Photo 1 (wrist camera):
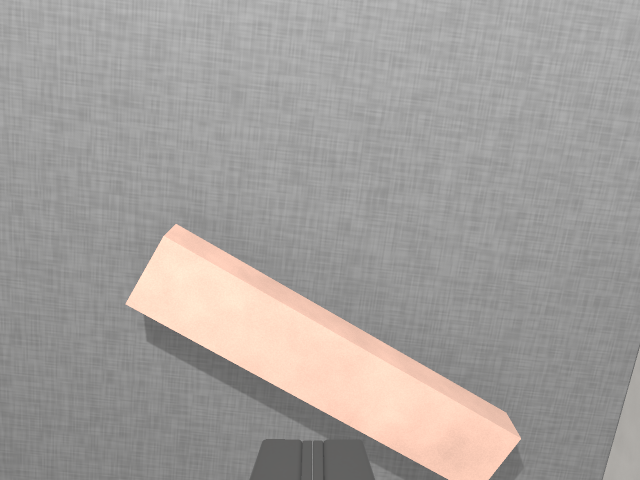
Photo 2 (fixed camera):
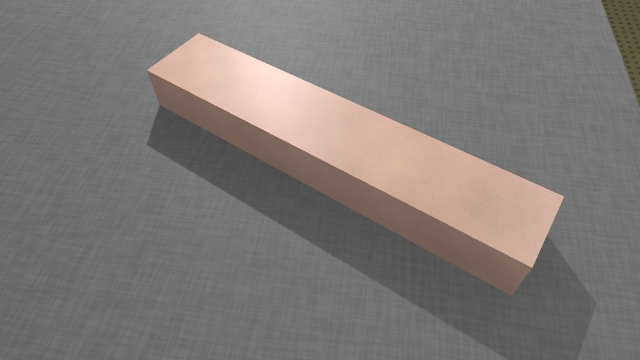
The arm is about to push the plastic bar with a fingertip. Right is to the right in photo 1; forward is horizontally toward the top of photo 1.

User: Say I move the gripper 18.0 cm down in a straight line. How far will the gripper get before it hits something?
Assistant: All the way
